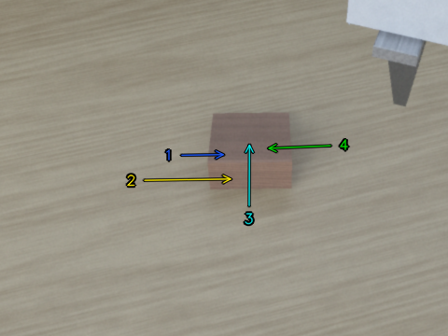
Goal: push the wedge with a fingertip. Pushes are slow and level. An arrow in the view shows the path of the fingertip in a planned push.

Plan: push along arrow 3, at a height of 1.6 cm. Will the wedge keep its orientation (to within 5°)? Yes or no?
Yes
